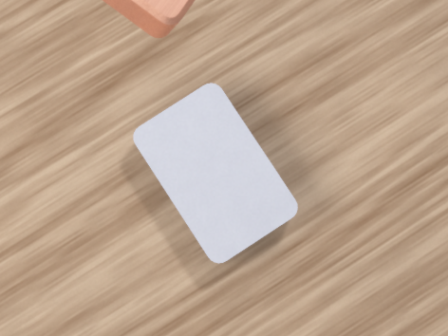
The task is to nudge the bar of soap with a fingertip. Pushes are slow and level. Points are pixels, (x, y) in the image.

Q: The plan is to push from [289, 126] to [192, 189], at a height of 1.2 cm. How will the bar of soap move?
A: It slides along with almost no turn.
